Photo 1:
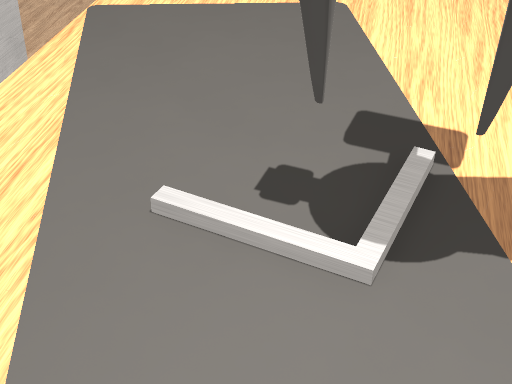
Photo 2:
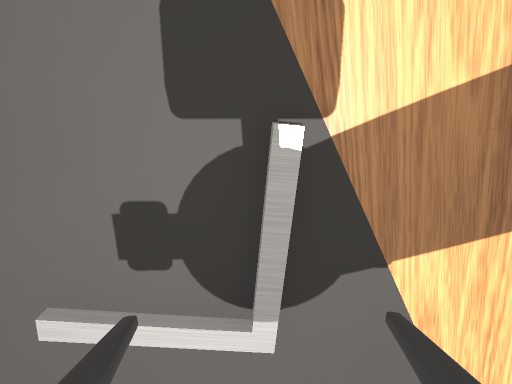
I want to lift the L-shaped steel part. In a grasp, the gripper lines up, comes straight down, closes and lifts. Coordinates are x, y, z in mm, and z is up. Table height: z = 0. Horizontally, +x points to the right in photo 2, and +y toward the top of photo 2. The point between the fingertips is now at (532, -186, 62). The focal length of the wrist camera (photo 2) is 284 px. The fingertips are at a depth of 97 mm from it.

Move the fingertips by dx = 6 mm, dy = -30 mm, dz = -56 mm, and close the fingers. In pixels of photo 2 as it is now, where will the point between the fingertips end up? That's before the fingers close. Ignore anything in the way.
(268, 291)

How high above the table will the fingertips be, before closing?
6 mm

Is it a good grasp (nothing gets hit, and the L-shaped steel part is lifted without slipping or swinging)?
Yes.

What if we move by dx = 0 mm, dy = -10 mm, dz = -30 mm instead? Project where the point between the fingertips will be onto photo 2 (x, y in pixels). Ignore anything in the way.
(259, 288)

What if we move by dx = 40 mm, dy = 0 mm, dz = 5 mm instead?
(386, 327)
